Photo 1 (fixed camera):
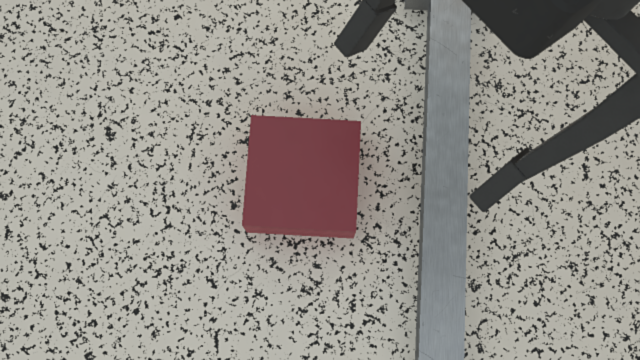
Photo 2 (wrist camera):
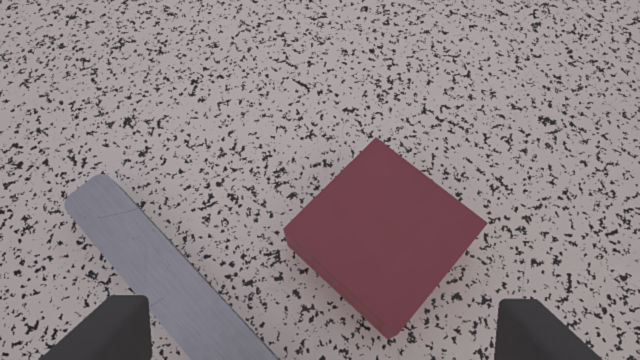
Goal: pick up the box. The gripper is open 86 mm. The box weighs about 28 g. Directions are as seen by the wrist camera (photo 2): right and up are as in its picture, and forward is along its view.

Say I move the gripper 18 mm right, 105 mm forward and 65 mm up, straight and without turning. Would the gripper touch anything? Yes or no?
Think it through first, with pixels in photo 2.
Path of the gripper's tip: (322, 329) to (357, 124)
Height above the table: 91 mm to 23 mm
Nothing is in the way.
Answer: No

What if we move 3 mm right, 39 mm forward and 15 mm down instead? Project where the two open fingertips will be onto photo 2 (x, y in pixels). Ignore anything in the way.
(205, 331) and (456, 334)

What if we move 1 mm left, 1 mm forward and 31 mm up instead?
(148, 203) and (489, 205)

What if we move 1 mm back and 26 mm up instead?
(150, 222) and (496, 224)

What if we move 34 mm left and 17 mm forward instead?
(59, 306) and (354, 309)

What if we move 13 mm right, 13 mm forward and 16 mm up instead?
(216, 253) and (521, 255)

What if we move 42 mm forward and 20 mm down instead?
(199, 341) and (444, 344)
